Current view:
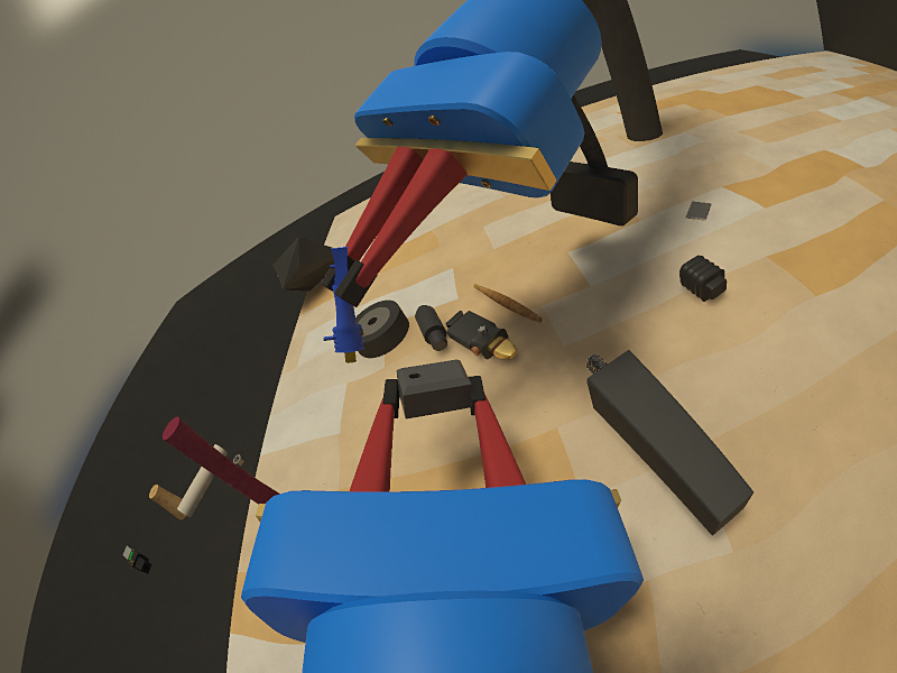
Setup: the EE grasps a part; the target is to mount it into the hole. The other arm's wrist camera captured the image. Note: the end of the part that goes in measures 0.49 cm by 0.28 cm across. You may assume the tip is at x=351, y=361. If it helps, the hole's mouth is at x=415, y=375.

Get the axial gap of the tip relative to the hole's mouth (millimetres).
3.3

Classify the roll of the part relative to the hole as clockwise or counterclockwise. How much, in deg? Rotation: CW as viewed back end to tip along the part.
Unclear from this view: probably between 4° clockwise and 34° counterclockwise. A closer look or another angle would help.

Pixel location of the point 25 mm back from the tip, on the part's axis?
x=344, y=307

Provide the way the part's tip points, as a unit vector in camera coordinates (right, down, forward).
[0.04, 0.95, 0.30]

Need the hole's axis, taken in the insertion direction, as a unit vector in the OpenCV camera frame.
[0.02, 0.85, 0.53]

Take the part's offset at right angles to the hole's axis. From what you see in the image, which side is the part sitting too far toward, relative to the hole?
The left

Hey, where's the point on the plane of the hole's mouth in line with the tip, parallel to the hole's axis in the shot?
x=352, y=367

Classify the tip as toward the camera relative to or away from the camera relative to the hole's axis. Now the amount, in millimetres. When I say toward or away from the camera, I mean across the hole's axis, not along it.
11.7 mm away

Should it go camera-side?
Yes.

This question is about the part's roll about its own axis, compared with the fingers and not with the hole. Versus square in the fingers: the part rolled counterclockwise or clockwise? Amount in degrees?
Hard to tell from this view: probably between 37° clockwise and 1° counterclockwise. A closer look or another angle would help.

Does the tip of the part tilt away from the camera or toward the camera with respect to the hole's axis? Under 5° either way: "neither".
toward

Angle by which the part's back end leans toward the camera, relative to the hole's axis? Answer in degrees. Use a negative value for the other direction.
-14

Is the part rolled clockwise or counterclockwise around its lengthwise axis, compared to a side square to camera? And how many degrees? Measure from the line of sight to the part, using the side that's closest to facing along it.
Unclear from this view: somewhere between 26° clockwise and 12° counterclockwise. A closer look or another angle would help.
